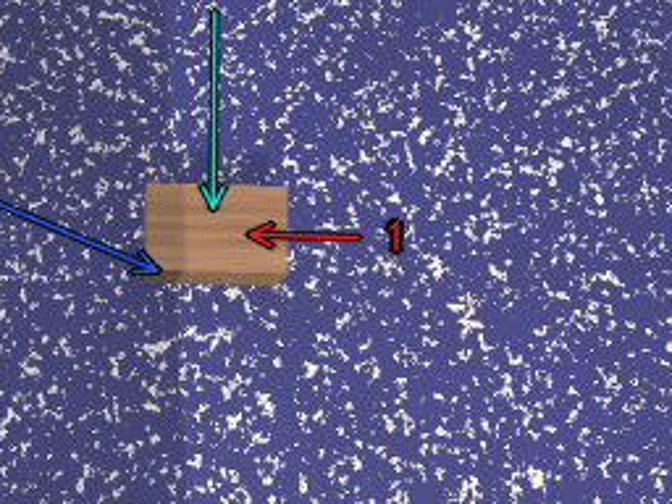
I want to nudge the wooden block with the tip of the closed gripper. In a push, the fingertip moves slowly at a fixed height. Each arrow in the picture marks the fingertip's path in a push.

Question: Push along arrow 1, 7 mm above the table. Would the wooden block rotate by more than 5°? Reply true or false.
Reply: false
